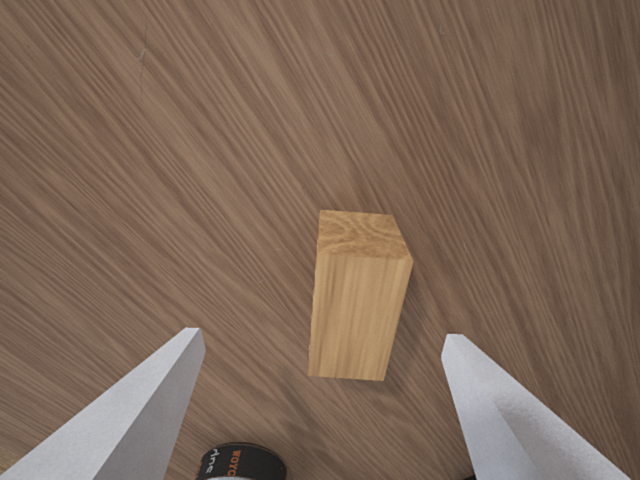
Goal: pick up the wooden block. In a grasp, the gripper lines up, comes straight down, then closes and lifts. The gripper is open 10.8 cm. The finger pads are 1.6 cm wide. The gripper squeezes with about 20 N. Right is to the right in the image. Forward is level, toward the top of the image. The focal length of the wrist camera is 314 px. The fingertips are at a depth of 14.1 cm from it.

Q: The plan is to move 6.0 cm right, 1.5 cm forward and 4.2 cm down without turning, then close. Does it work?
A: No.

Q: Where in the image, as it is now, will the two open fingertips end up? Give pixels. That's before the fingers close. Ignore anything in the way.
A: [335, 262] and [536, 266]

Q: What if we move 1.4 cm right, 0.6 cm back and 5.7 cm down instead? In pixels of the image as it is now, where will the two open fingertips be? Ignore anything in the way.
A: [260, 277] and [435, 281]
